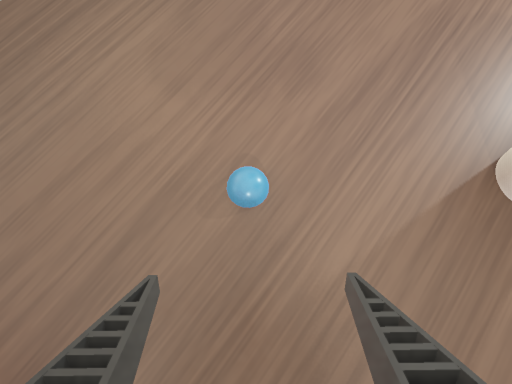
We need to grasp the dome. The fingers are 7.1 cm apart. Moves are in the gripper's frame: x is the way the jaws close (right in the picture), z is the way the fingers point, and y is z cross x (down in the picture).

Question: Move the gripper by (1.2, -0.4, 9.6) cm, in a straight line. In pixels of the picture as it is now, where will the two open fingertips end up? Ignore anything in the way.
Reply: (214, 176) and (326, 175)

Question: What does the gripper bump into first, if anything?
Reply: Nothing
